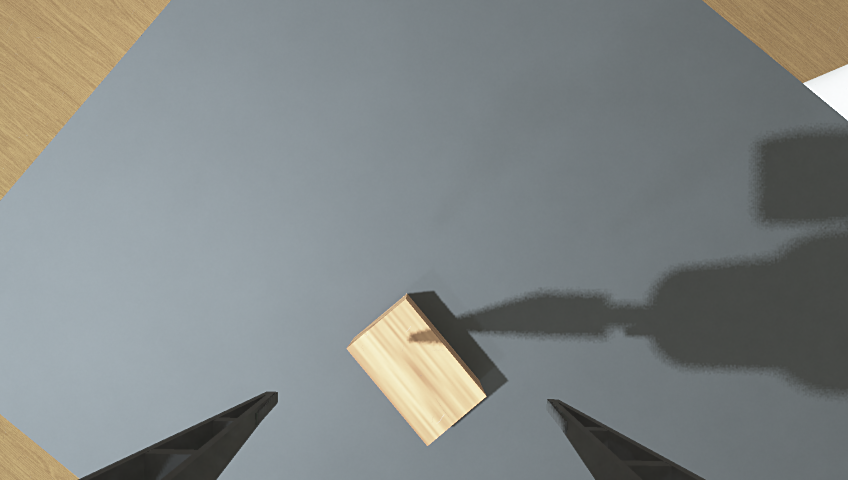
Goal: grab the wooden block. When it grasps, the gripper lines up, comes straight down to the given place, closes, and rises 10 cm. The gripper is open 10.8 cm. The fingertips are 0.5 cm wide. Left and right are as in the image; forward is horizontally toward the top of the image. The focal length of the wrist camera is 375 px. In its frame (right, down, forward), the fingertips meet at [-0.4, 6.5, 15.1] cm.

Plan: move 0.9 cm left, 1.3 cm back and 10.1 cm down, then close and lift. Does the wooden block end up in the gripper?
Yes.

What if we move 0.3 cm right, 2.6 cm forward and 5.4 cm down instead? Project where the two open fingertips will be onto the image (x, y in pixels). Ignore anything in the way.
[320, 309] and [517, 315]

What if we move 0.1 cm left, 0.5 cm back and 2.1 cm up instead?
[252, 435] and [564, 443]

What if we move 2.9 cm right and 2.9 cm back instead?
[350, 468] and [618, 475]

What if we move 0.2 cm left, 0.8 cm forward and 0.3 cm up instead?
[268, 380] and [543, 387]
